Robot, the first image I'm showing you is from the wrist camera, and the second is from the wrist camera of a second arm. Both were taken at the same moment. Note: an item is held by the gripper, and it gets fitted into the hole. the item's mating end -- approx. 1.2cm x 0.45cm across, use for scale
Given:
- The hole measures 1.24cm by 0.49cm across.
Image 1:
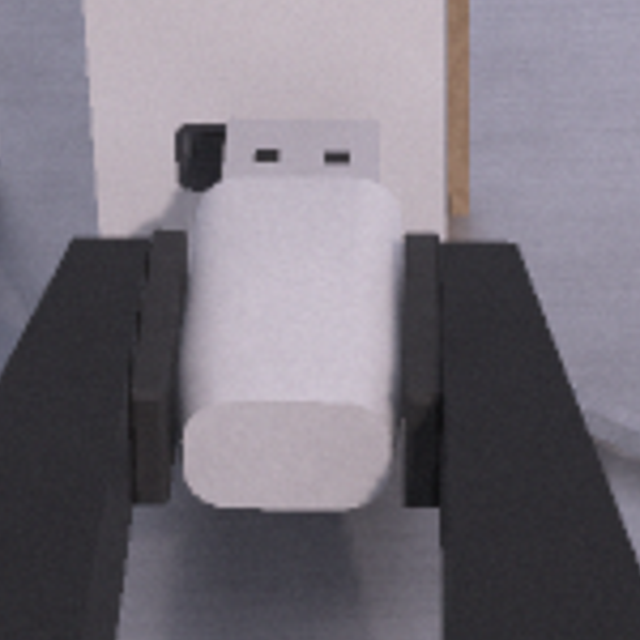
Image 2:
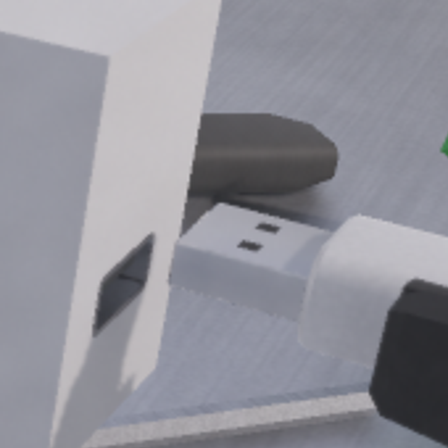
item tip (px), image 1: [303, 141]
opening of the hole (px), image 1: [261, 156]
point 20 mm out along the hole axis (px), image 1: [248, 305]
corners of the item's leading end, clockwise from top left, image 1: [227, 116], [380, 118], [379, 167], [228, 165]
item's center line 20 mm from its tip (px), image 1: [295, 292]
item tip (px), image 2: [192, 242]
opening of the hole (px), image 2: [123, 283]
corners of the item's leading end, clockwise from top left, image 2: [174, 240], [218, 201], [209, 244], [166, 286]
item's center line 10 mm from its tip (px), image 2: [302, 272]
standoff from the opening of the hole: 4.5 mm
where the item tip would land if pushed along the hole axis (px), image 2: [145, 229]
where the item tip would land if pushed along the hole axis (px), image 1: [305, 111]

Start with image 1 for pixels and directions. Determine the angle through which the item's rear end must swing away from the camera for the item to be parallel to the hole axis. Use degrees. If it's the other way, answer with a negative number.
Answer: 0.3

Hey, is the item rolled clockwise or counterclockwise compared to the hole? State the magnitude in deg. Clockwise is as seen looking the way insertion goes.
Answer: 1.5 degrees clockwise

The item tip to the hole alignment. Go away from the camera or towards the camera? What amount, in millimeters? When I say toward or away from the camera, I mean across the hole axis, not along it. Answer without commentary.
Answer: 4.6 mm away

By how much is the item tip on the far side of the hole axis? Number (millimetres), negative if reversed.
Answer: -4.6
